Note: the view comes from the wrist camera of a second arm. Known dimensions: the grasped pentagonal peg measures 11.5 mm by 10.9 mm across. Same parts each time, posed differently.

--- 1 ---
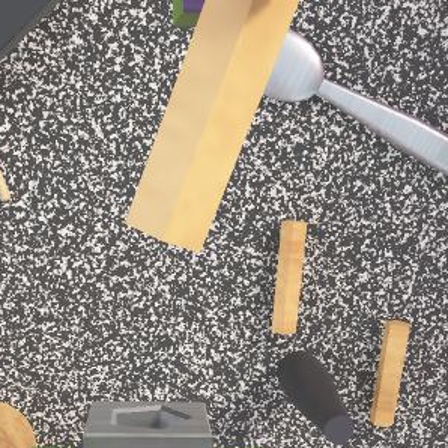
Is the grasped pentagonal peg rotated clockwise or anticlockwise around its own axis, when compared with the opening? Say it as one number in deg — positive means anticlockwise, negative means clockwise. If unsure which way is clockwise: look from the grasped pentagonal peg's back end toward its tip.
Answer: -20
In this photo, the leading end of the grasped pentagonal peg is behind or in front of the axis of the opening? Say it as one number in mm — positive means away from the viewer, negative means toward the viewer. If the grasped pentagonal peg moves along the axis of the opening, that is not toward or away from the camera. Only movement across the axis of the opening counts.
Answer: 0.0
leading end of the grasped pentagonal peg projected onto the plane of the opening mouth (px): (160,416)

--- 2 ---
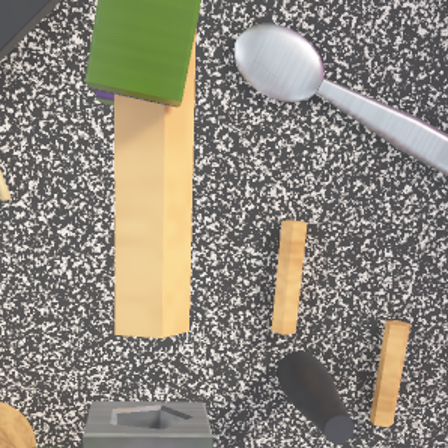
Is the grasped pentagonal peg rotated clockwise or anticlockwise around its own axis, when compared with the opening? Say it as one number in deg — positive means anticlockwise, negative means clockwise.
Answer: 0
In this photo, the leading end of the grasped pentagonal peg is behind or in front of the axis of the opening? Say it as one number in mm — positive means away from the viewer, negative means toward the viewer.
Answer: 0.0
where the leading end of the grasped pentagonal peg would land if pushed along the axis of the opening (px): (148,416)

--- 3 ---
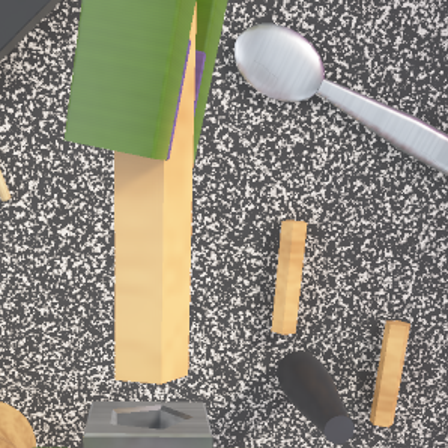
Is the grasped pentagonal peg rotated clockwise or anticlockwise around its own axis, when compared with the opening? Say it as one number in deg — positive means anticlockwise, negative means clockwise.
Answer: 0
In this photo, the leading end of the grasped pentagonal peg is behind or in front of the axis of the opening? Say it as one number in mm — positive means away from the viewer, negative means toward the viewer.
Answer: 0.0
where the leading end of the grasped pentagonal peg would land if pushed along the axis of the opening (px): (148,416)

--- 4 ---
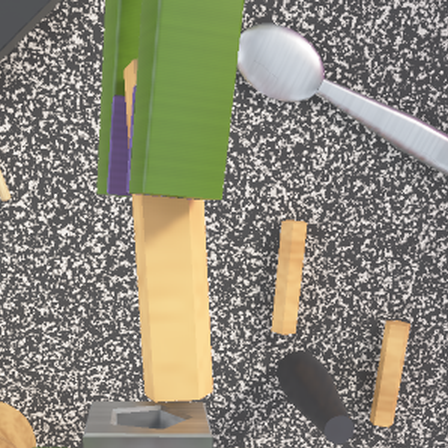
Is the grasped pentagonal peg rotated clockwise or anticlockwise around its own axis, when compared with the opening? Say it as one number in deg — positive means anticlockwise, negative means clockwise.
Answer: +13
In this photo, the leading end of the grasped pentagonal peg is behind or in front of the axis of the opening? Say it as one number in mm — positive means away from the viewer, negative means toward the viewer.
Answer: +10.2
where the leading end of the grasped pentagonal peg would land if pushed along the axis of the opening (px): (178,399)
